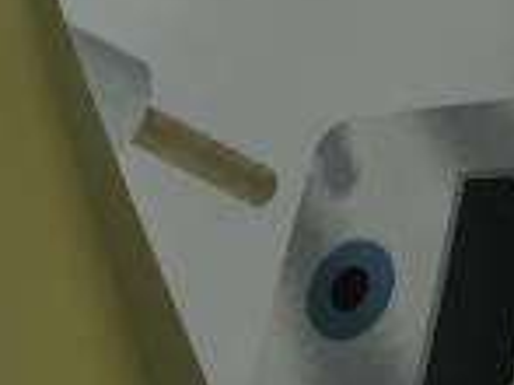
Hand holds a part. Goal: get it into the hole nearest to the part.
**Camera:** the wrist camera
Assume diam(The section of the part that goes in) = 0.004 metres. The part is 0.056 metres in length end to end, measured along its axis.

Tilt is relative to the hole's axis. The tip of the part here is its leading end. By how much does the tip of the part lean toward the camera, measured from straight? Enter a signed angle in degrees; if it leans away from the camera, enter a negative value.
3°
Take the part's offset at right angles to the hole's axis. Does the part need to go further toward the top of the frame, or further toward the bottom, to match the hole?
Further toward the bottom
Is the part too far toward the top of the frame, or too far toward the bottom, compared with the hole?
Too far toward the top
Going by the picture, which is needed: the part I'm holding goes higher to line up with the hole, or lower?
lower
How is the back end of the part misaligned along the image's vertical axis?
Tilted down
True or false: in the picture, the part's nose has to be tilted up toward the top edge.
False
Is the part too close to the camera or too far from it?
Too far
